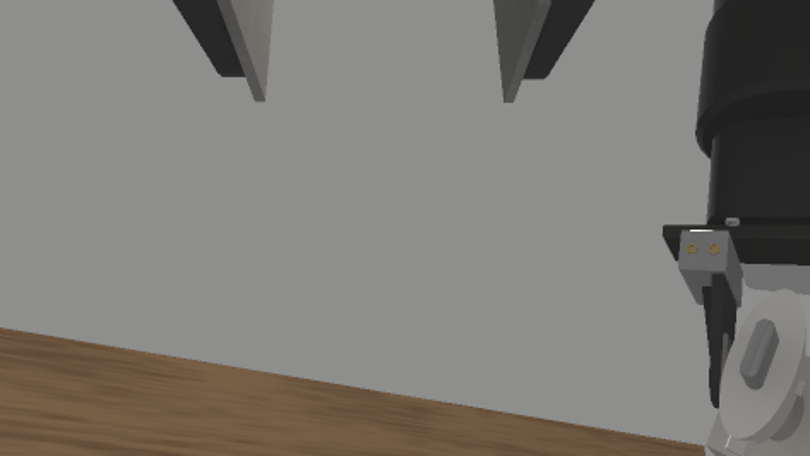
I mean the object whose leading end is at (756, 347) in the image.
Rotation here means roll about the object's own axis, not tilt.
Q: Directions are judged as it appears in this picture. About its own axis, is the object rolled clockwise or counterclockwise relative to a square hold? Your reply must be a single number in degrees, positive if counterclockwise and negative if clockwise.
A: -16

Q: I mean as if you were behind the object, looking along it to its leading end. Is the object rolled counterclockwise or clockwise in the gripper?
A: Counterclockwise

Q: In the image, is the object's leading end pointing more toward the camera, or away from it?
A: Toward

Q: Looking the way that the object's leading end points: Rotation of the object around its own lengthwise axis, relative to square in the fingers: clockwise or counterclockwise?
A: Counterclockwise
